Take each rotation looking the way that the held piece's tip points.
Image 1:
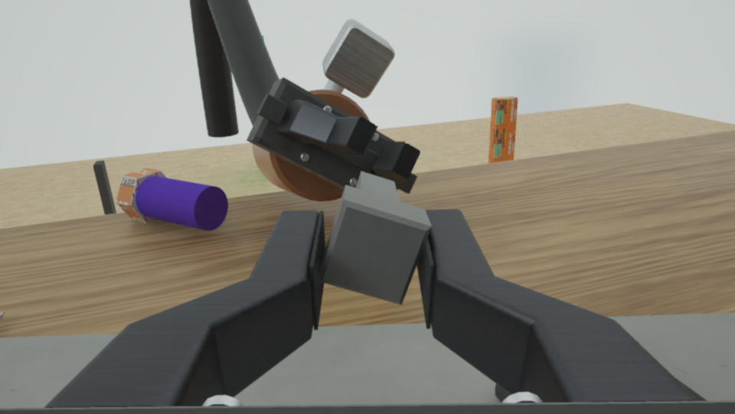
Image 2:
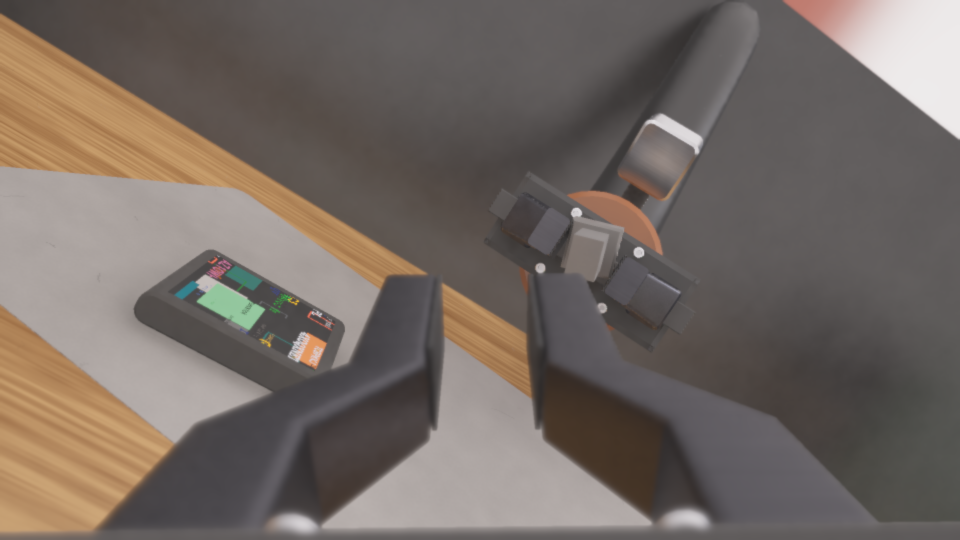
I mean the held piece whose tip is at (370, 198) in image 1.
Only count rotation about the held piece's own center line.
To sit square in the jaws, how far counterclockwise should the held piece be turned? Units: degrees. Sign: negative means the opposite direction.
18
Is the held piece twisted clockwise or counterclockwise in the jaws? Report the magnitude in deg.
clockwise, 18°
